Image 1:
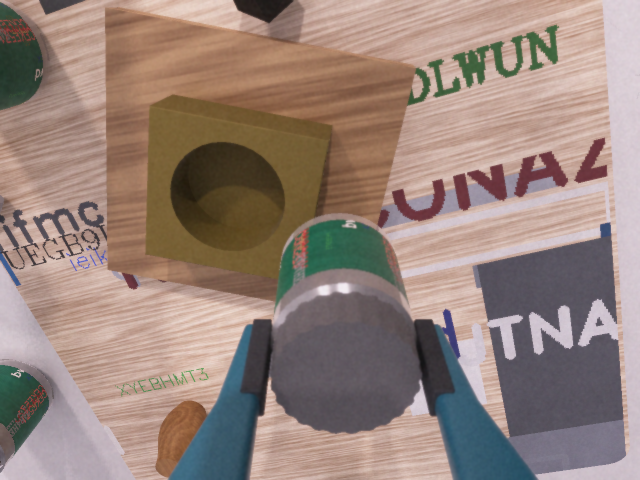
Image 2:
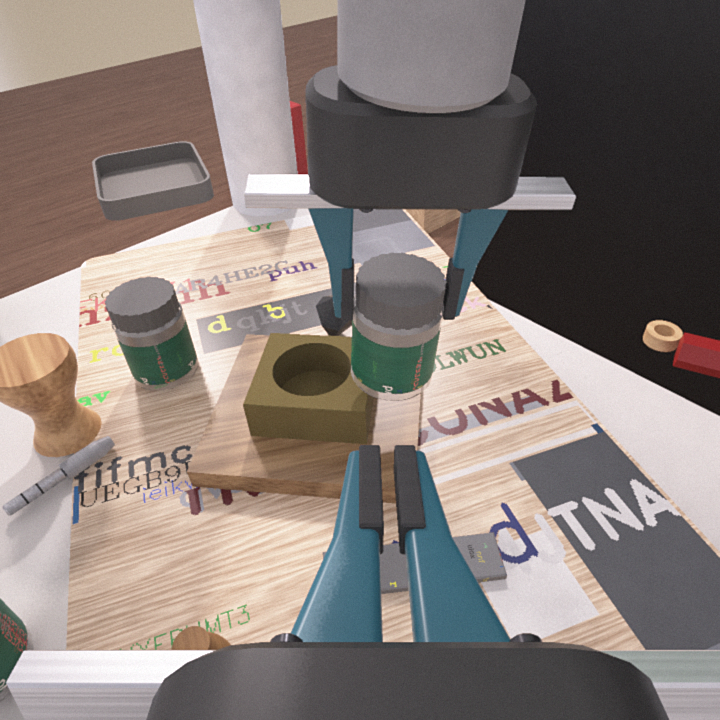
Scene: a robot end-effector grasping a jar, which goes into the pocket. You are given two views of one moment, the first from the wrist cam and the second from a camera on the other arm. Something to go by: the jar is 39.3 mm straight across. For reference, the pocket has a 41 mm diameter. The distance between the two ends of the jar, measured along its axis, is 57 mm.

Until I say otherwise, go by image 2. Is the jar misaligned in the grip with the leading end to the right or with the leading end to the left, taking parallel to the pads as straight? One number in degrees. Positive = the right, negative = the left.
0
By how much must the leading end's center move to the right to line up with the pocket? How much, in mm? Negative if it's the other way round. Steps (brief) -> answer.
Leading end at (391, 372), pocket at (311, 368)
Gap along the axis ≈ 10.1 mm
Pushed straight in, it lands at (391, 387)
Its miss has a component of 78.1 px to the right
Scale that way ≈ 1.97 px/mm
Offset = 78.1 / 1.97 = 39.6 mm
=> -39.6
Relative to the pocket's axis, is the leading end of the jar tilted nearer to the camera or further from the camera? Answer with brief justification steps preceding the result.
Leading end at (391, 372)
50 mm back along its center line: (399, 291)
If it were straight, that would be at (391, 287)
The difference has a component of 4.2 px nearer to the camera
At about 1.36 px/mm, that's 4.2 / 1.36 = 3.1 mm
Its rear end leans asin(3.1 / 50) = 4° that way, so its leading end points further from the camera
=> further
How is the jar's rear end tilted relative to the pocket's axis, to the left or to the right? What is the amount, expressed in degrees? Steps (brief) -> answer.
Leading end at (391, 372)
50 mm back along its center line: (399, 291)
If it were straight, that would be at (391, 287)
The difference has a component of 8.1 px to the right
At about 2.35 px/mm, that's 8.1 / 2.35 = 3.4 mm
Its rear end leans asin(3.4 / 50) = 4° that way, so its leading end points to the left
=> right, 4 degrees
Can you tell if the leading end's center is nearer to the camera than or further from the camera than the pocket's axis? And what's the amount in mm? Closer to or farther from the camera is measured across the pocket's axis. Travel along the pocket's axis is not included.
nearer, 18.6 mm
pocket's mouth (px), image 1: (227, 199)
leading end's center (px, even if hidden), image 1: (338, 262)
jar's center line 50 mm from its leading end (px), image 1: (344, 362)
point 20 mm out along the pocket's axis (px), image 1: (212, 221)
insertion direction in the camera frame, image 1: [0.07, -0.43, 0.90]
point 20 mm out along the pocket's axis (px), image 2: (307, 338)
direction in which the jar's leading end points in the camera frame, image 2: [-0.03, 0.71, 0.70]
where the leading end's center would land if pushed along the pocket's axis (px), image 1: (339, 249)
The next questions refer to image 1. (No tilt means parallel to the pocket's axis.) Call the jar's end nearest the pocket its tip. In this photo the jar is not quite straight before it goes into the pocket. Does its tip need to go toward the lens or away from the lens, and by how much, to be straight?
Away from the lens, 2°
